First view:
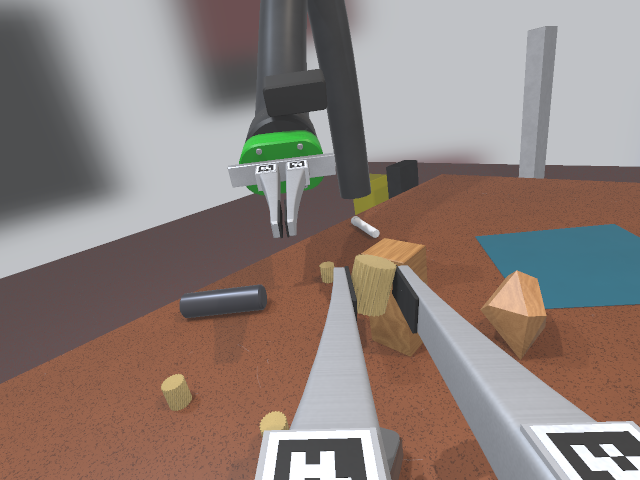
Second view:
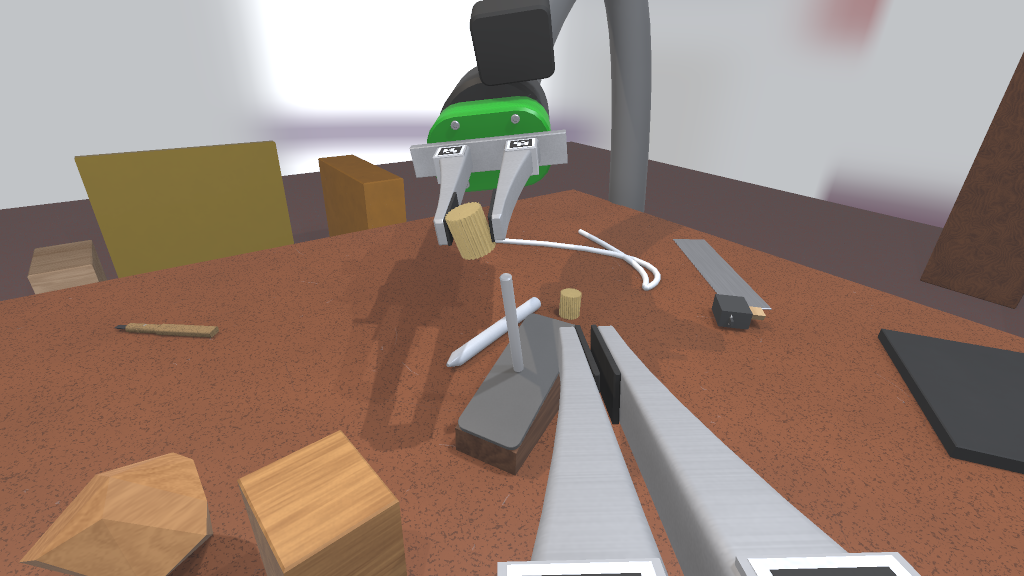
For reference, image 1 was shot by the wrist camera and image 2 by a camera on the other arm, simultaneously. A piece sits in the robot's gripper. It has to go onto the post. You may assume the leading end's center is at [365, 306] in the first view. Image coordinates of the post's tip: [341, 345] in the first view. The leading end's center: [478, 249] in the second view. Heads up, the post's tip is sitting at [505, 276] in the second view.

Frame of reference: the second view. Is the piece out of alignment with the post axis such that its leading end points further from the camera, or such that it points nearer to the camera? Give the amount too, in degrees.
Nearer, 9 degrees

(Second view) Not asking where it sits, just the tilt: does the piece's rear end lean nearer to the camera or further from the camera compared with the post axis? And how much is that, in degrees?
Further, 9 degrees

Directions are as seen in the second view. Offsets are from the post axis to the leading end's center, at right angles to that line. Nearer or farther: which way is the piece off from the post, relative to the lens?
Farther

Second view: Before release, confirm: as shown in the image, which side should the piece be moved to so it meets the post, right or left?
Right

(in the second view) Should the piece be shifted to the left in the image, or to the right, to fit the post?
It should be shifted to the right.

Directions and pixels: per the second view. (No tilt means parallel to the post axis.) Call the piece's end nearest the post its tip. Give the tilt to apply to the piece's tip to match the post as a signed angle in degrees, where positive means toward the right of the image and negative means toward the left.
-12°

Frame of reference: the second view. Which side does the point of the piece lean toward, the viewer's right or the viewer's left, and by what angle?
The viewer's right, 12°

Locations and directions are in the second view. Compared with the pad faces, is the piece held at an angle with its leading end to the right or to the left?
Right
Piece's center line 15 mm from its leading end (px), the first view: [373, 270]
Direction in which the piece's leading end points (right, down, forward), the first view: [-0.18, 0.95, 0.26]
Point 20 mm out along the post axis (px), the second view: [500, 239]
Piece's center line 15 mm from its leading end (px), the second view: [465, 218]
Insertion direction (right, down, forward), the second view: [0.10, 0.75, 0.65]
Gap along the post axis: 15.4 mm
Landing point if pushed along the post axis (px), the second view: [483, 277]
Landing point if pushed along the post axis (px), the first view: [366, 344]

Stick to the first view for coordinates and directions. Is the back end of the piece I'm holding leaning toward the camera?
Yes.
